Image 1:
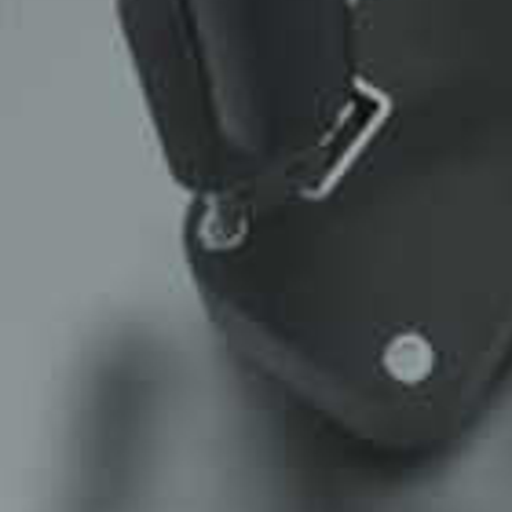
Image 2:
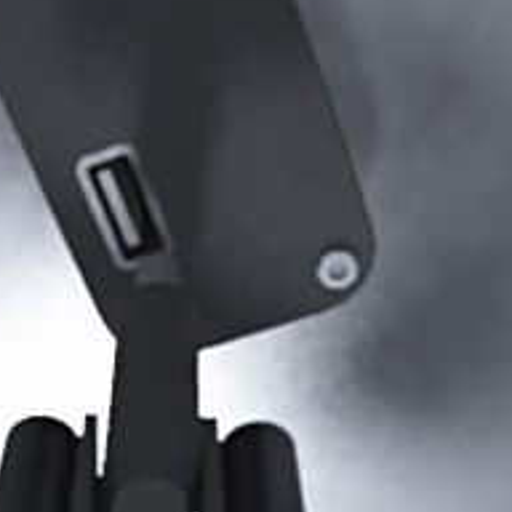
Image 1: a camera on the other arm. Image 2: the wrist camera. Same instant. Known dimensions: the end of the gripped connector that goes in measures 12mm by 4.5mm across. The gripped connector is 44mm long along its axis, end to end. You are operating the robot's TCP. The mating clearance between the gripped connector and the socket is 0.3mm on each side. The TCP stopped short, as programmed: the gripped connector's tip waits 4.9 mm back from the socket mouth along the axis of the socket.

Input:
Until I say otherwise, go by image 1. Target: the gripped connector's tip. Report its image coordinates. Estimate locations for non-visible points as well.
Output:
[266, 187]
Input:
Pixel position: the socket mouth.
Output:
[331, 135]
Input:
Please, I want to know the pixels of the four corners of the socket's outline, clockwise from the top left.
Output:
[345, 81], [383, 104], [315, 192], [277, 167]
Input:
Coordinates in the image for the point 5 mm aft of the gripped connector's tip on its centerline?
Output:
[261, 165]
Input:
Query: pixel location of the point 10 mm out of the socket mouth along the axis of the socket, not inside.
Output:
[326, 90]
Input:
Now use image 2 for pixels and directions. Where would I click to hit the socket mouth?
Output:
[125, 208]
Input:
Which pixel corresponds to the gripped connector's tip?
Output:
[154, 305]
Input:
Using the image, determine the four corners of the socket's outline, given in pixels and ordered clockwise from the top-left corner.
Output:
[84, 167], [126, 151], [166, 249], [125, 263]
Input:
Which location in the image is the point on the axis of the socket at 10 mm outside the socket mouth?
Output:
[122, 242]
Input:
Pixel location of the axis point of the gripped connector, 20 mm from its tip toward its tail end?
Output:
[151, 393]
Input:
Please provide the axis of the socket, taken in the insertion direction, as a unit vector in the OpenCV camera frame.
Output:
[0.09, -0.46, 0.88]
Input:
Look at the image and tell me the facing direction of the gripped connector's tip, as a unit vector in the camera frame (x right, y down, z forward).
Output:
[0.09, -0.46, 0.88]
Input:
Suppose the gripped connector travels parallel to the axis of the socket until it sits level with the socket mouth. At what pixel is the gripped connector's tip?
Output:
[155, 286]
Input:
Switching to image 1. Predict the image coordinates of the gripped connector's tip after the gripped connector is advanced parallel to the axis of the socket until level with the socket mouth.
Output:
[270, 208]
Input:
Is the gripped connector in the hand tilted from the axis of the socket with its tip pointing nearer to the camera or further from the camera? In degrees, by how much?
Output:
0°
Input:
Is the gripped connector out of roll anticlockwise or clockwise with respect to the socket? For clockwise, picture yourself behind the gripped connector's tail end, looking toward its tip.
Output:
clockwise
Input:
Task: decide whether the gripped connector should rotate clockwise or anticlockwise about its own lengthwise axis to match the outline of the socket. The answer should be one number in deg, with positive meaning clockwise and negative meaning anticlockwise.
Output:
-26
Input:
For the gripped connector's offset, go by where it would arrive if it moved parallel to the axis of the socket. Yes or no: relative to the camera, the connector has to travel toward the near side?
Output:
No
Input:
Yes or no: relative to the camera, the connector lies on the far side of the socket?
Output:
No
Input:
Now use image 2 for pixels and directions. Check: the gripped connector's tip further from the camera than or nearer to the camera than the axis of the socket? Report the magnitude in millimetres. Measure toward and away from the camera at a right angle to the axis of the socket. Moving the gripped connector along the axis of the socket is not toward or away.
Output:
9.6 mm further
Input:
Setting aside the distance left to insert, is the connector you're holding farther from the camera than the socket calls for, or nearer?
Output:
Farther
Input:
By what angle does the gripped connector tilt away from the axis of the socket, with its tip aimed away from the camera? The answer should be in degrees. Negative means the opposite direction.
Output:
0
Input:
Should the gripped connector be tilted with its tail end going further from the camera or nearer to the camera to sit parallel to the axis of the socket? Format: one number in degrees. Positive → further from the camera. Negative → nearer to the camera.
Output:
0
